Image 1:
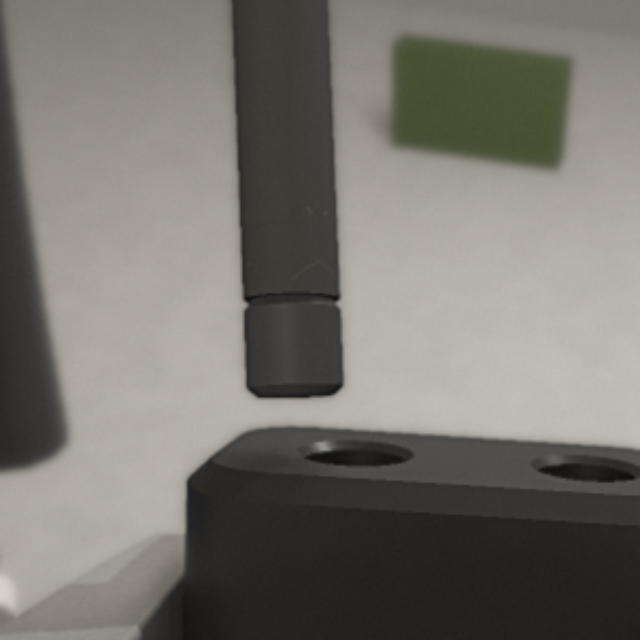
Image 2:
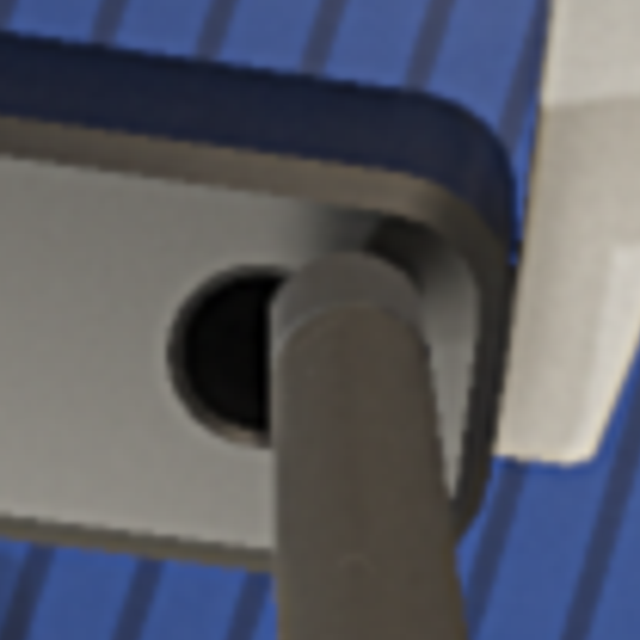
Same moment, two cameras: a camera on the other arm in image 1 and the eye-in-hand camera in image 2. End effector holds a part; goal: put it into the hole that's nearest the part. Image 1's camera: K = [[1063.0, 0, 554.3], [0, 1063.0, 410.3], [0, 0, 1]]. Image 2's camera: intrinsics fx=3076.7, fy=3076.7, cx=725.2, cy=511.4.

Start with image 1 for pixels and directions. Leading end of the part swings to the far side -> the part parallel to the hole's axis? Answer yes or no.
Yes
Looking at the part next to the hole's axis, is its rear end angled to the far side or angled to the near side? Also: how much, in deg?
Far side, 14°
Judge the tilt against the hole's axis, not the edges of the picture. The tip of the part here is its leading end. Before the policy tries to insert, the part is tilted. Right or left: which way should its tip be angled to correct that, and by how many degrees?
Left, 4 degrees
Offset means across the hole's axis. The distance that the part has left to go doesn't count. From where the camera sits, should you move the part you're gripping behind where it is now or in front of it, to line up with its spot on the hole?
Behind
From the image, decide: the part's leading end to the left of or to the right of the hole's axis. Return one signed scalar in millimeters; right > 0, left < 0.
-6.1
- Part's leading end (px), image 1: (296, 397)
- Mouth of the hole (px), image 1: (355, 452)
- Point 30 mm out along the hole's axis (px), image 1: (367, 156)
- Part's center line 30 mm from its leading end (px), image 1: (284, 96)
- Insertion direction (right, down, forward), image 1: [-0.07, 0.98, 0.17]
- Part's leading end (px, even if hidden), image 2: (347, 318)
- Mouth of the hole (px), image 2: (261, 356)
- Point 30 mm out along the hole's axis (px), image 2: (214, 456)
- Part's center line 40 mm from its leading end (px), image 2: (371, 627)
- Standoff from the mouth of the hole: 6.2 mm
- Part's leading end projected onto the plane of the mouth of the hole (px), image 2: (353, 301)
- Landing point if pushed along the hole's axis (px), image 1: (294, 458)
